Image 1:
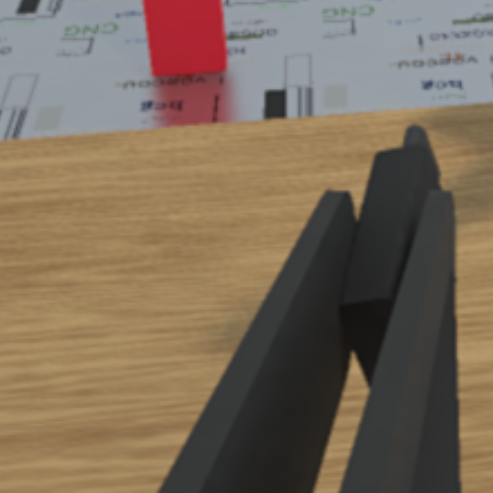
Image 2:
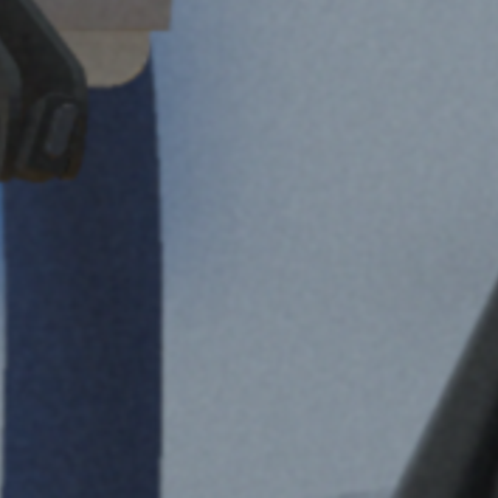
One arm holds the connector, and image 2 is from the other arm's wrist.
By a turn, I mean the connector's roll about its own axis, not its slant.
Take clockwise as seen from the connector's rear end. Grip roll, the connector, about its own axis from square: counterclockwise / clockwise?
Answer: counterclockwise
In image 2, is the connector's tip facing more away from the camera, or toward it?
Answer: toward
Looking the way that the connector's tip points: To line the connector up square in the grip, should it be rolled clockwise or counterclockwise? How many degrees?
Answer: clockwise, 15°
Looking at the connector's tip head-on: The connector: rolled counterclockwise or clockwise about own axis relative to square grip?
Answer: clockwise
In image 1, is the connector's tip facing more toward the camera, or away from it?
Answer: away
